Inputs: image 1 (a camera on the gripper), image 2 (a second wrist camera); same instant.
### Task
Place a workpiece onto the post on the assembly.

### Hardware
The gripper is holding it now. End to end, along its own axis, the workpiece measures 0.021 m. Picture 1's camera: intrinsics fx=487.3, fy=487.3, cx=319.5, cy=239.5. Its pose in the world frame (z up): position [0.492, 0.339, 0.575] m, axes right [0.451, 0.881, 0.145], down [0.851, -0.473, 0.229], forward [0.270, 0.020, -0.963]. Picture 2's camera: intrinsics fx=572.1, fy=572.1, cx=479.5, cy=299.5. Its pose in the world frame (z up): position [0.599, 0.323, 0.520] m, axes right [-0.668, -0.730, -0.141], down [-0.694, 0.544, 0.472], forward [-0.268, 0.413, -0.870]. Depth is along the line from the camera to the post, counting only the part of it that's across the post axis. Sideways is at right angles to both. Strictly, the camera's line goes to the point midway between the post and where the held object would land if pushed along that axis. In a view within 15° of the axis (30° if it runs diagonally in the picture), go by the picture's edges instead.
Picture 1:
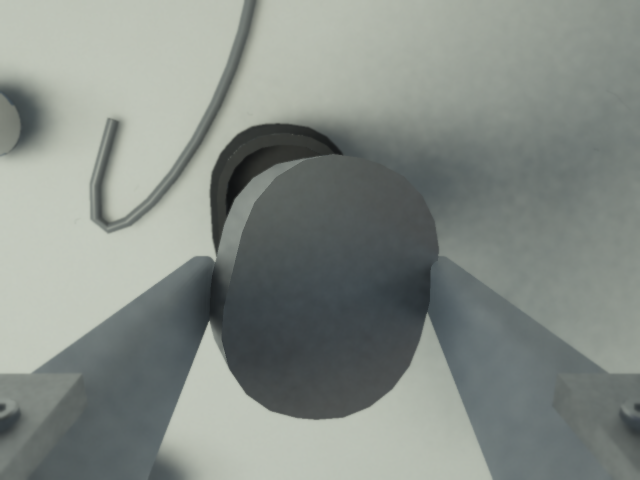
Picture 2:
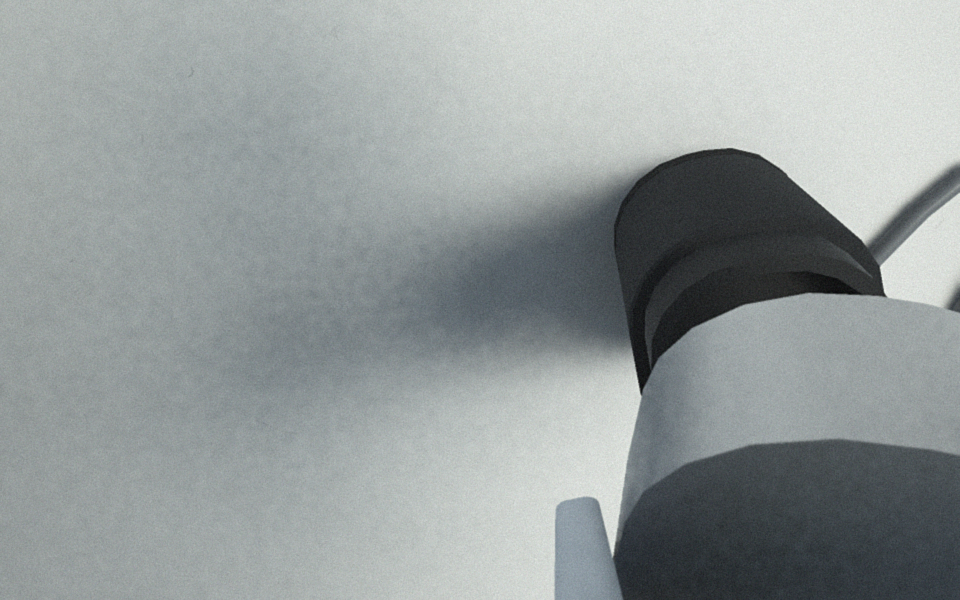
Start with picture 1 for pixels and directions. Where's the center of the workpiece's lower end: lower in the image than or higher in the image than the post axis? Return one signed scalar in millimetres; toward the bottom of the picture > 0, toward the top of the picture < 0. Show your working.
Leading end at (306, 273), post at (286, 219)
Gap along the axis ≈ 29.8 mm
Pushed straight on, it lands at (295, 246)
Its miss has a component of 26.4 px toward the bottom of the picture
Scale that way ≈ 3.1 px/mm
Offset = 26.4 / 3.1 = 8.5 mm
Answer: 8.5

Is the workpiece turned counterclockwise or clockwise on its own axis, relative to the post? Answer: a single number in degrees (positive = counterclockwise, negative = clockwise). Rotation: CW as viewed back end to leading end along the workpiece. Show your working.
Across its leading end, its midline runs from (280, 382) to (333, 164)
Matched to the post, that would run from (310, 381) to (302, 160)
So it's rolled about 17° clockwise
Answer: -17

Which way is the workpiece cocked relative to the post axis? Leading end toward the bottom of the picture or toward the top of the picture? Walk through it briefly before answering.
Leading end at (306, 273)
20 mm back along its center line: (336, 289)
If it were straight, that would be at (317, 300)
The difference has a component of 9.6 px toward the top of the picture
At about 4.31 px/mm, that's 9.6 / 4.31 = 2.2 mm
Its back end leans asin(2.2 / 20) = 6° that way, so its leading end points toward the bottom of the picture
Answer: down

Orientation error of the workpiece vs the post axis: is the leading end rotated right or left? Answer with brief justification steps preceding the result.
Leading end at (306, 273)
20 mm back along its center line: (336, 289)
If it were straight, that would be at (317, 300)
The difference has a component of 19.0 px right
At about 4.5 px/mm, that's 19.0 / 4.5 = 4.2 mm
Its back end leans asin(4.2 / 20) = 12° that way, so its leading end points left
Answer: left

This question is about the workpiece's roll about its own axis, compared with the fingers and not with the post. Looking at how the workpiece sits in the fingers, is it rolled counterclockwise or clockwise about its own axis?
clockwise
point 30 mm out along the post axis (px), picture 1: (295, 242)
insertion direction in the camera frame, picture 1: [-0.14, -0.23, 0.96]
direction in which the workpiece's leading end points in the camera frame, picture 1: [-0.35, -0.11, 0.93]
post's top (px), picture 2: (770, 382)
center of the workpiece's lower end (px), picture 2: (809, 464)
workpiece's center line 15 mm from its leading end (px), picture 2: (825, 565)
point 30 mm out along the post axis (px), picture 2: (833, 507)
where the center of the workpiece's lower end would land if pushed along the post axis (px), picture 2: (751, 346)

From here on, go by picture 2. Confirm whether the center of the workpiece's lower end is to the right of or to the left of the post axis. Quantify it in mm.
left, 0.2 mm

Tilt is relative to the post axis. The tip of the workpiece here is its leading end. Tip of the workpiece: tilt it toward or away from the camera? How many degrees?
Away, 3°
